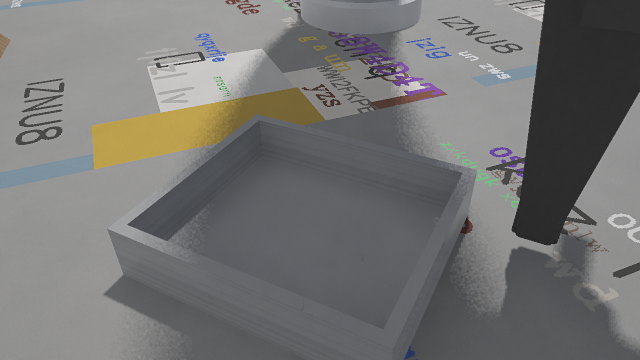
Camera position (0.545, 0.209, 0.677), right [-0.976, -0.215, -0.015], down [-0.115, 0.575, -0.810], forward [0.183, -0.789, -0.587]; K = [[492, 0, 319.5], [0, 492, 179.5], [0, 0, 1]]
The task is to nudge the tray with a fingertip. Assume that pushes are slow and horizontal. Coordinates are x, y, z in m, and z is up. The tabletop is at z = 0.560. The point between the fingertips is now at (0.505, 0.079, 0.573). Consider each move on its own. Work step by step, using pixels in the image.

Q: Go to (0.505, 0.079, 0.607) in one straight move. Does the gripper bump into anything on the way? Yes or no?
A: Path of the gripper's tip: (536, 226) to (566, 133)
Height above the table: 0.013 m to 0.047 m
Nothing is in the way.
Answer: No

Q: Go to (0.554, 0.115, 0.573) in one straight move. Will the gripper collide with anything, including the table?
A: Path of the gripper's tip: (536, 226) to (368, 285)
Height above the table: 0.013 m to 0.013 m
After 0.026 m, a finger hits the tray at (444, 238).
Answer: Yes

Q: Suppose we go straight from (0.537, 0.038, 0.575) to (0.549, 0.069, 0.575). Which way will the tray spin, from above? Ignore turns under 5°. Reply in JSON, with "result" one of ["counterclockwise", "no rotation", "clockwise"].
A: Center of mass: (306, 228)
Path: (437, 143) to (401, 186)
Looking along the push, its line passes 0.021 m left of the center of mass.
Pushing on the left turns it clockwise.
Answer: {"result": "clockwise"}

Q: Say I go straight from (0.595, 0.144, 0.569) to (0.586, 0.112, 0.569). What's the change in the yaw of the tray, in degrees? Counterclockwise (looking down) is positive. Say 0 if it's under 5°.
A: Center of mass: (306, 228)
Path: (187, 357) to (261, 270)
Looking along the push, its line passes 0.001 m left of the center of mass.
That leaves almost no lever to turn it.
Answer: 0
